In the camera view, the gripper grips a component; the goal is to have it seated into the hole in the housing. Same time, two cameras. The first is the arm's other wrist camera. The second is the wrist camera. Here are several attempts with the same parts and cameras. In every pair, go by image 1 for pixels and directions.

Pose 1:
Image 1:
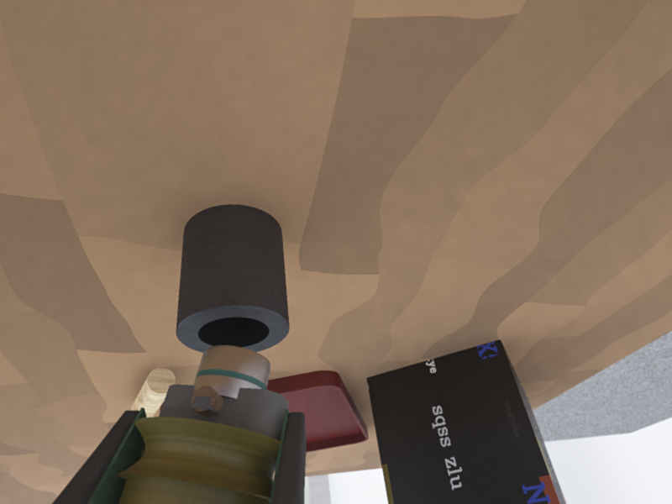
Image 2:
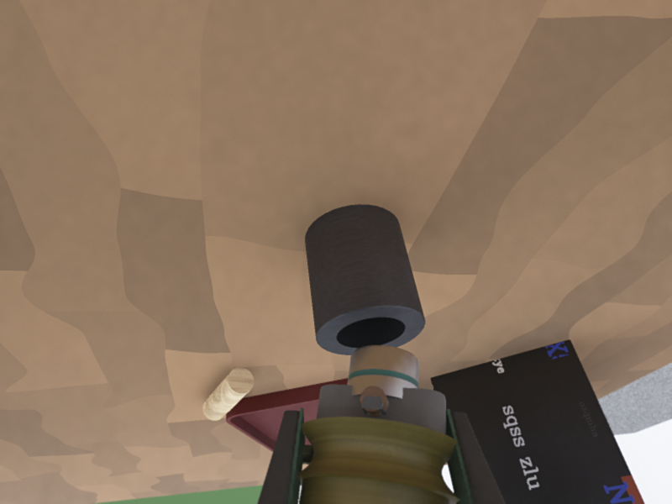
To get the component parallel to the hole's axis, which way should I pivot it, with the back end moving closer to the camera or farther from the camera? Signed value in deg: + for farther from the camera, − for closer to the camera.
-3
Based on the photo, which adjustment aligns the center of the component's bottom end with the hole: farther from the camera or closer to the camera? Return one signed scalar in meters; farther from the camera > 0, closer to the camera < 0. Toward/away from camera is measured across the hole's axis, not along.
+0.0053
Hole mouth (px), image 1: (234, 333)

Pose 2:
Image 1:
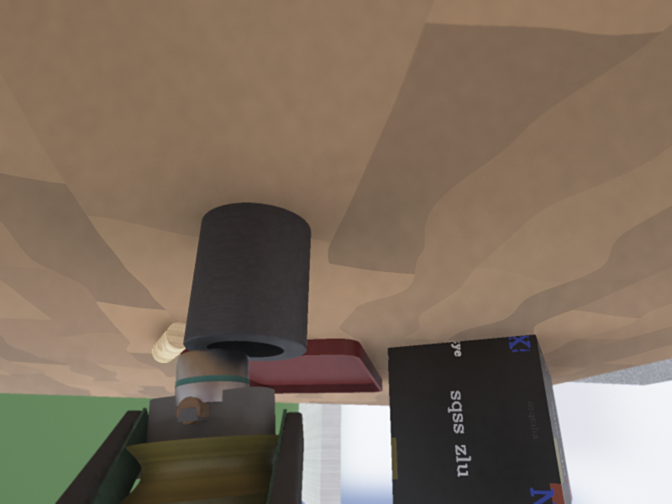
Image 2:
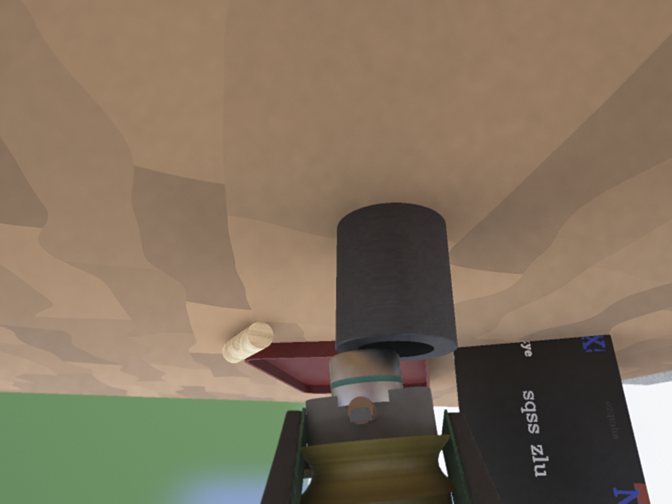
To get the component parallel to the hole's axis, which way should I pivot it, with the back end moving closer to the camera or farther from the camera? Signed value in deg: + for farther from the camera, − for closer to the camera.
+1
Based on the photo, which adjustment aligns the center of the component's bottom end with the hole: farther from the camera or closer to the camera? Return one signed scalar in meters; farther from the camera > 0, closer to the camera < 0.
-0.0028
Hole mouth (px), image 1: (245, 349)

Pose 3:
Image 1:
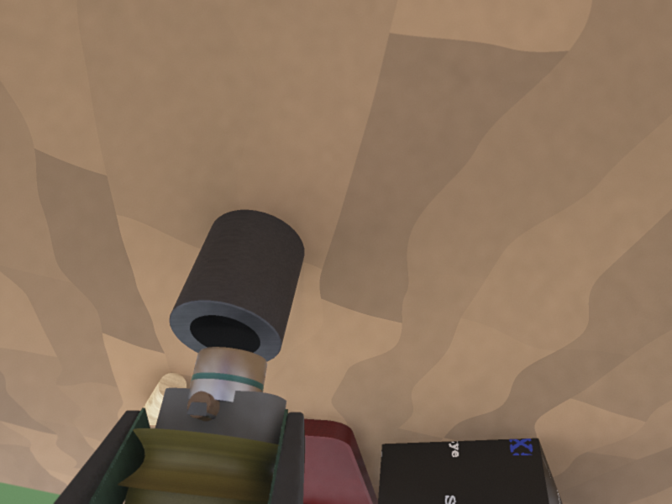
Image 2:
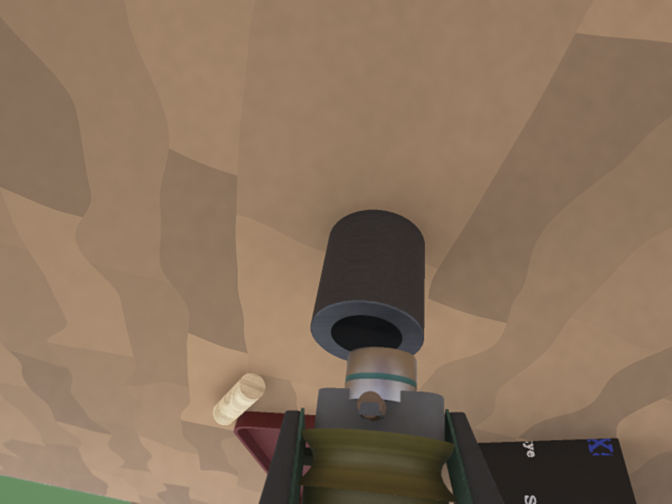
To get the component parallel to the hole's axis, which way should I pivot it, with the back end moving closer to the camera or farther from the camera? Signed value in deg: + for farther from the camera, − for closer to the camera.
-13
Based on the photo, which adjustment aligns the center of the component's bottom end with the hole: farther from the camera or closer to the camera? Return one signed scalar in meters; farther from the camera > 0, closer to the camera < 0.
+0.0038
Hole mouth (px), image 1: (225, 336)

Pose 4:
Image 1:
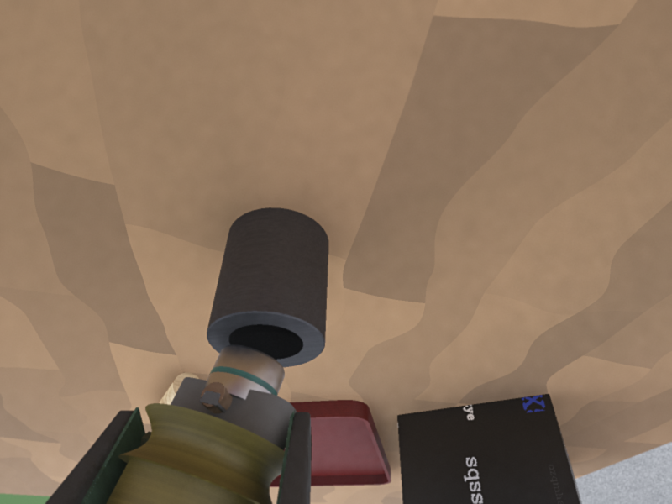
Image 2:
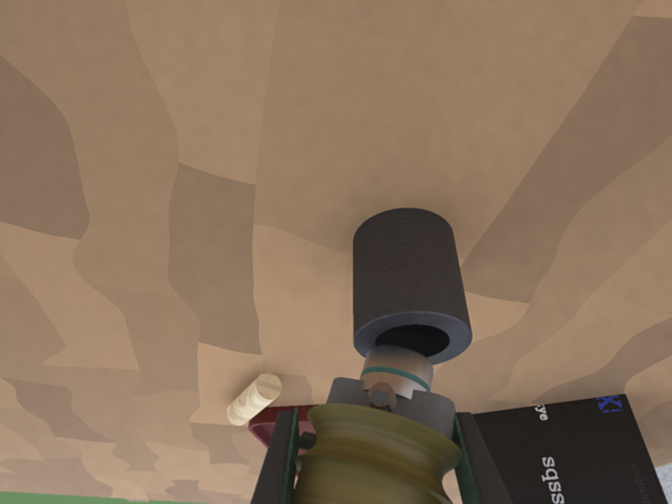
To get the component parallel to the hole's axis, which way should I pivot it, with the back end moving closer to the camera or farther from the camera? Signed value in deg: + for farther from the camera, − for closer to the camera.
-4
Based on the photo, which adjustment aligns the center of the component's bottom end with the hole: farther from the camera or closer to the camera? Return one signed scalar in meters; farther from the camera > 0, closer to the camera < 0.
-0.0038
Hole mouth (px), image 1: (266, 343)

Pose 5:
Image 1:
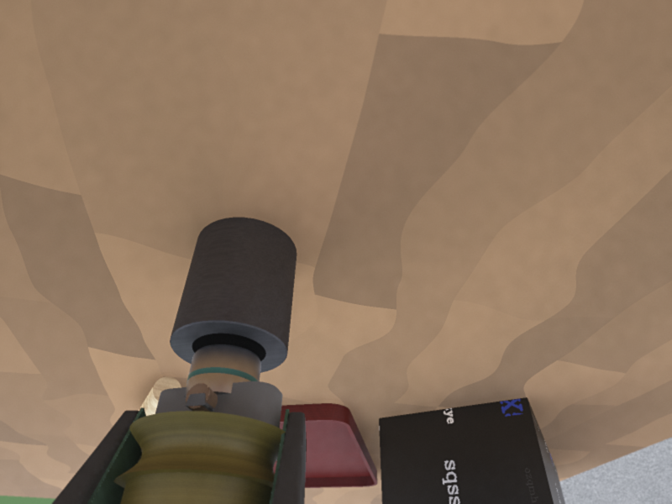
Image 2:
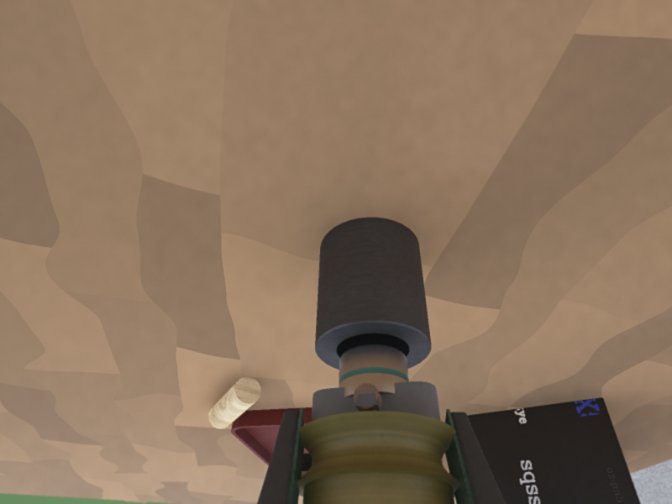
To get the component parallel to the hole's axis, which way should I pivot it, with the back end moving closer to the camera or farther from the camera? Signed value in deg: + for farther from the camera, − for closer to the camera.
0
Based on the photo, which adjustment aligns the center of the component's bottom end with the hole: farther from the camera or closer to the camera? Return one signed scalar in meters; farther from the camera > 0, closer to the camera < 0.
0.0000
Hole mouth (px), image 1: (229, 351)

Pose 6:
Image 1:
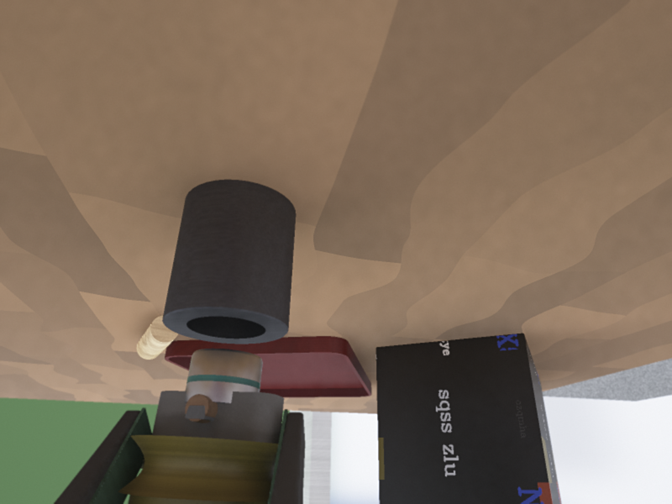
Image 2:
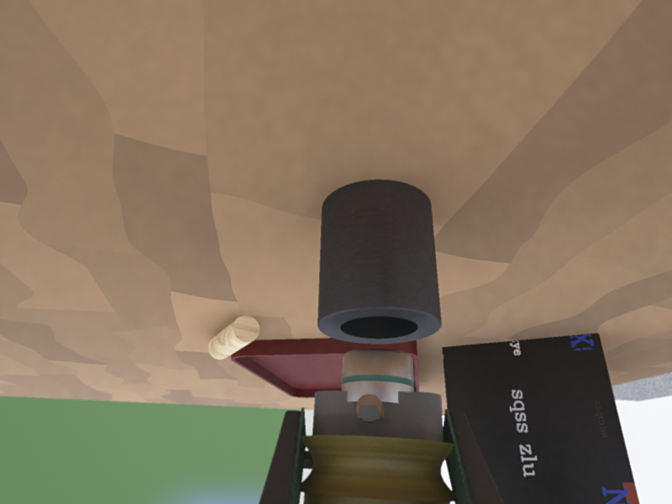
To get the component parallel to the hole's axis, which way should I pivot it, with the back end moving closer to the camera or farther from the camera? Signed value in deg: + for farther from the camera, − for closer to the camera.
-1
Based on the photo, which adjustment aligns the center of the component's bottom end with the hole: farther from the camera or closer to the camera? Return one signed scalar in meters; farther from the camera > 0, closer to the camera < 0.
-0.0058
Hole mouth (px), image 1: (226, 328)
